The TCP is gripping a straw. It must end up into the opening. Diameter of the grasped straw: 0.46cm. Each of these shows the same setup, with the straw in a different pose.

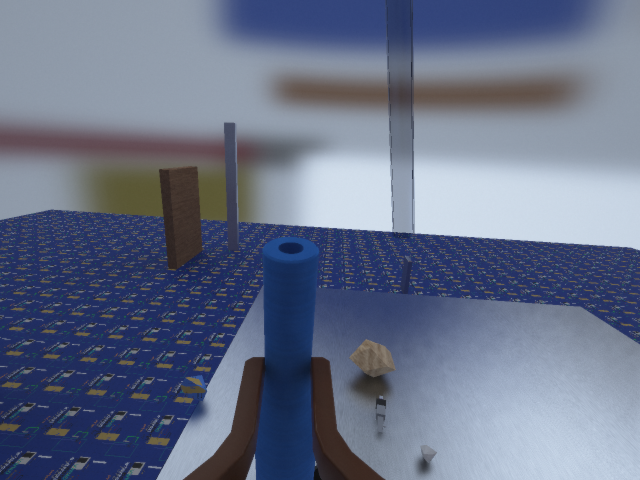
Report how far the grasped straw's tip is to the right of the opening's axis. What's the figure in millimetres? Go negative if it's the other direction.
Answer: 23

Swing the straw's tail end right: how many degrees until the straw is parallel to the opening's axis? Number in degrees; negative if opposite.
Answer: 11

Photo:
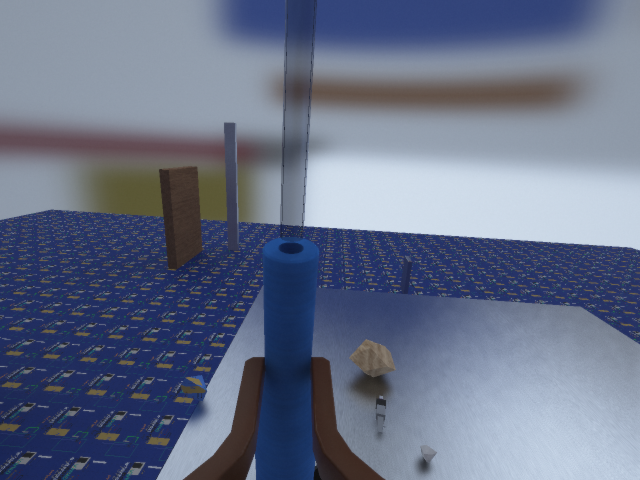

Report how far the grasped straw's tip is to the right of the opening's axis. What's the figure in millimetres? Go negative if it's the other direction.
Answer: 0

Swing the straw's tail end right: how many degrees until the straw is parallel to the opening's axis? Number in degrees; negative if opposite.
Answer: -1

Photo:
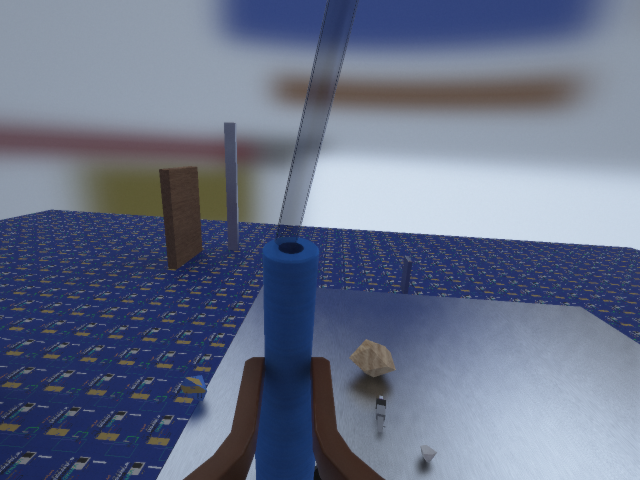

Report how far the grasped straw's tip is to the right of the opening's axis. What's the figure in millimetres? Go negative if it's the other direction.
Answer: -1

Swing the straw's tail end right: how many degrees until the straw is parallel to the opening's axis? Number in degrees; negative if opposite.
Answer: -11

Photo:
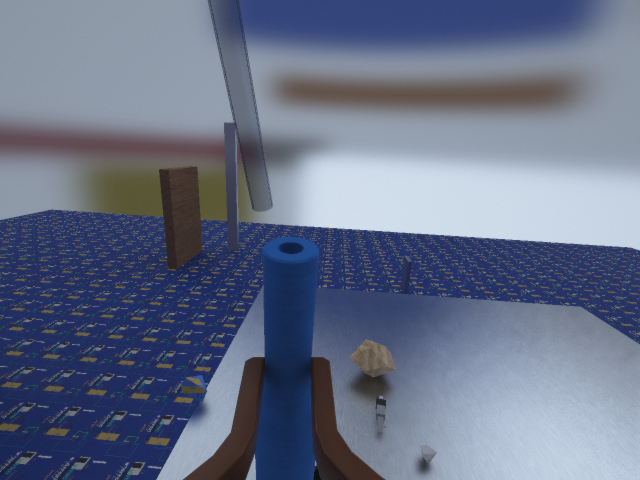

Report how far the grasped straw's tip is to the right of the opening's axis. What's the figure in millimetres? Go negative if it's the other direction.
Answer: -6

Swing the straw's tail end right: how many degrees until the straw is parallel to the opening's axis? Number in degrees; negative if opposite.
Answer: 8

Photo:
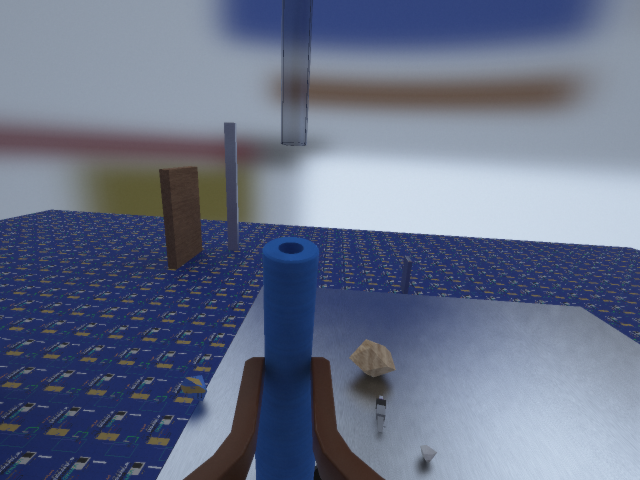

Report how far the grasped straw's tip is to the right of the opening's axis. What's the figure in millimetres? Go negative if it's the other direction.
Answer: 0

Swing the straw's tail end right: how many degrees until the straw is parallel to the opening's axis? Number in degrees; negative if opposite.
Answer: 0

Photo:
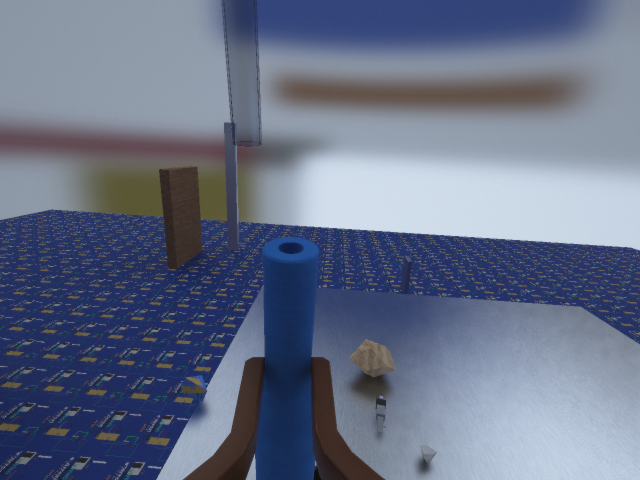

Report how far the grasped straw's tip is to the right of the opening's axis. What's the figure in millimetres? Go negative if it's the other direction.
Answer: -8

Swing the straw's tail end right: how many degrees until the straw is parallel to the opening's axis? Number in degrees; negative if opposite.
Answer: 1

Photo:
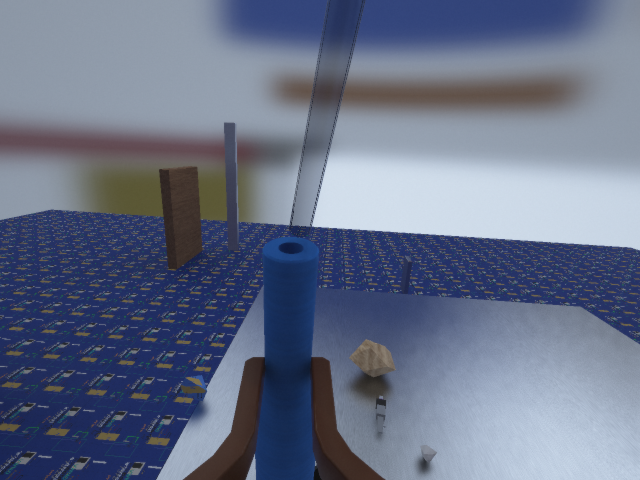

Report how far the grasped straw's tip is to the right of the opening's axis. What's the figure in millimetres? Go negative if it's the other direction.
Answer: 2

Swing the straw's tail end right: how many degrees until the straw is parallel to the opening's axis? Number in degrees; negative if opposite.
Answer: -7

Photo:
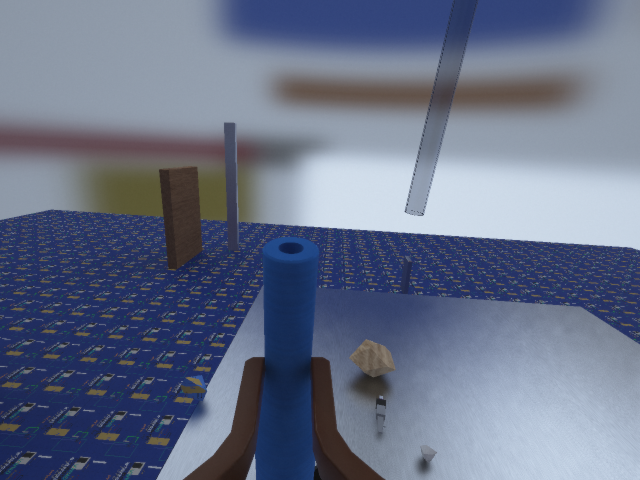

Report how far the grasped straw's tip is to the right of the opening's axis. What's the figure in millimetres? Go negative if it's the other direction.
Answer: 26

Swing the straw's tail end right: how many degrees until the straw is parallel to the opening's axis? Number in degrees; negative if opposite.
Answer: -3
